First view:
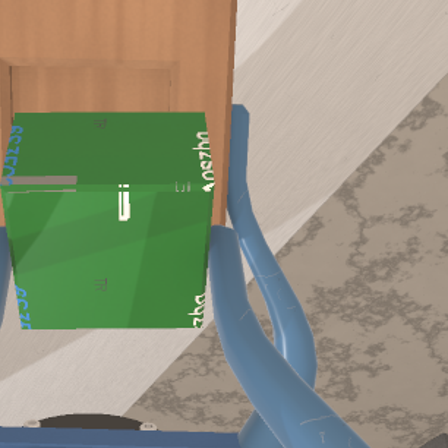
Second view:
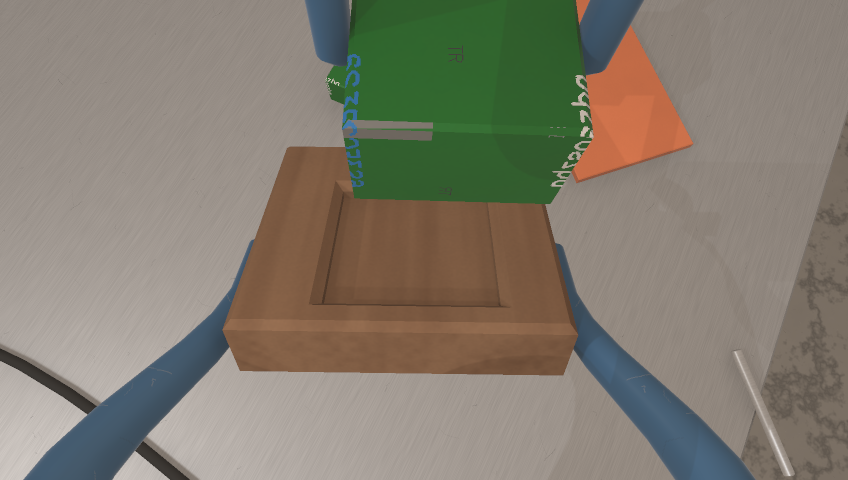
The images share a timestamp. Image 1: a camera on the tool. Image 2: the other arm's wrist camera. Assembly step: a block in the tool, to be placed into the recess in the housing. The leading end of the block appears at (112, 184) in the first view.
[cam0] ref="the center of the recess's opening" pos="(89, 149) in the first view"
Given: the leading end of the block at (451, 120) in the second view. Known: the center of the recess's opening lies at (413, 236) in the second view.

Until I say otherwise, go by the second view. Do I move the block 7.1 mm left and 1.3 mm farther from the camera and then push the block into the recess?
Not yet. Swing the block's back end 2.7° left and 24.8° farther from the camera, pivoting on its leading end. Then make that move, and guide it straight in.
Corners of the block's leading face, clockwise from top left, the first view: (20, 113), (199, 113), (191, 245), (36, 246)
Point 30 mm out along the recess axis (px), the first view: (75, 175)
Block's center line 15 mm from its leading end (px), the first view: (110, 236)
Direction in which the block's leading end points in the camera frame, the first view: [-0.01, -0.66, 0.75]
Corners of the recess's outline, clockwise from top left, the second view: (342, 185), (487, 187), (501, 299), (320, 297)
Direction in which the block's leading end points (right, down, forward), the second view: [-0.05, 0.36, 0.93]
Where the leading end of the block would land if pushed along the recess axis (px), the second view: (444, 240)
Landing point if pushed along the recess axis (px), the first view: (120, 155)
